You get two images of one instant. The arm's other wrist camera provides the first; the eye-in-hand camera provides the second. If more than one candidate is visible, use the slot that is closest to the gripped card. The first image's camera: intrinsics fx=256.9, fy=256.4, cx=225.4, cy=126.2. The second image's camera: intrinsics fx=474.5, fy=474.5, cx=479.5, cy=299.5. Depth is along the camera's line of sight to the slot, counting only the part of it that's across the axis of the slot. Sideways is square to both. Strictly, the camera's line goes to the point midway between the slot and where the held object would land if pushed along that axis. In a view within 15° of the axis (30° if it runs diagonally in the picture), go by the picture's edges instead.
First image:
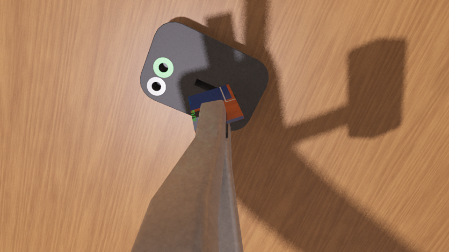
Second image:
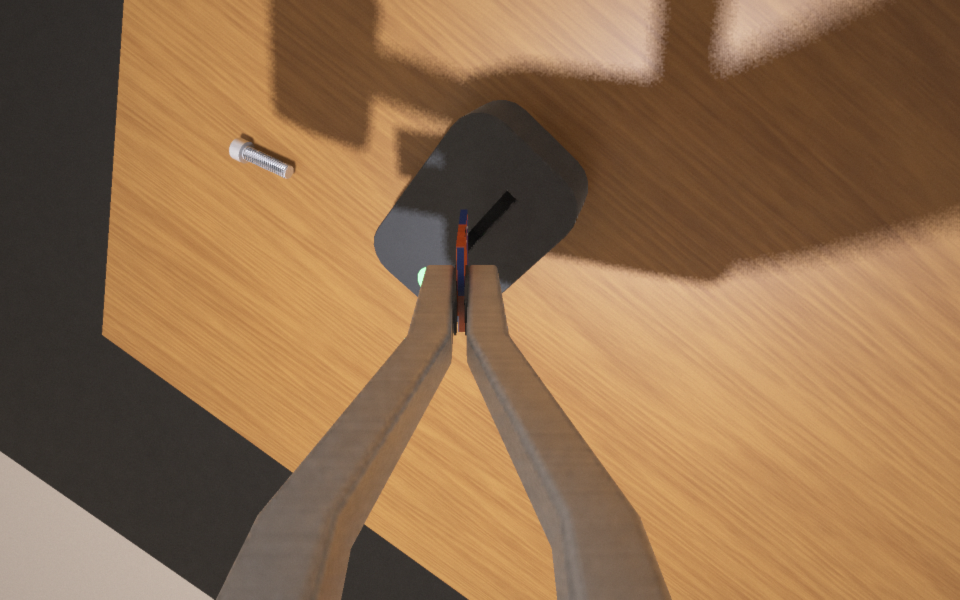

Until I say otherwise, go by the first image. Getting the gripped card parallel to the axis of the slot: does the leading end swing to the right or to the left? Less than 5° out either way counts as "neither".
Right
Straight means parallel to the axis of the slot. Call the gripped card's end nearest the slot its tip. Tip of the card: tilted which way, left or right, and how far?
10° to the left
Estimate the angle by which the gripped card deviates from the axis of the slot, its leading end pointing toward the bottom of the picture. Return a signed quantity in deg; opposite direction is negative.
-17
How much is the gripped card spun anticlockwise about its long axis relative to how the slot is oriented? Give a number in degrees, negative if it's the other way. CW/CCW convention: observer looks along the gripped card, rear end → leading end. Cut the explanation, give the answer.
40
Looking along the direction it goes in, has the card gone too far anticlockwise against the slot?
Yes
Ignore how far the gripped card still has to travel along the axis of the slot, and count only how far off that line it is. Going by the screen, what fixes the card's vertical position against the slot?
Bring it lower
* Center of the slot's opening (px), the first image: (215, 90)
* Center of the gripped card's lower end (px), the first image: (208, 91)
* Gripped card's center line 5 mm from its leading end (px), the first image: (210, 96)
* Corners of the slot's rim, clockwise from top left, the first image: (196, 78), (235, 96), (232, 102), (194, 85)
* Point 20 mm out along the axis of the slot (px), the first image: (215, 97)
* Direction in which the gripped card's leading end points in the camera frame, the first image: [-0.21, -0.59, 0.78]
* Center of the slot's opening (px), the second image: (486, 222)
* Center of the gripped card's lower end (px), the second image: (464, 246)
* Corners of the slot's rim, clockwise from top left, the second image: (506, 191), (516, 200), (468, 251), (459, 242)
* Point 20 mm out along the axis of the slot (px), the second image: (464, 248)
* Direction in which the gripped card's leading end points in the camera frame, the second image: [0.00, -0.46, 0.89]
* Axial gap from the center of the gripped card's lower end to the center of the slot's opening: 13.1 mm
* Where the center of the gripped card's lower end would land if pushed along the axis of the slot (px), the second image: (478, 230)
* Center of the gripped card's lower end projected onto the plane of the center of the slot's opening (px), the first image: (209, 87)
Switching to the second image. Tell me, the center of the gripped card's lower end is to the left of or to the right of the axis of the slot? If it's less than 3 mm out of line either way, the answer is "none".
none
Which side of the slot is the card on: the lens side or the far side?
the far side
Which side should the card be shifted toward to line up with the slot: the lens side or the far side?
the lens side
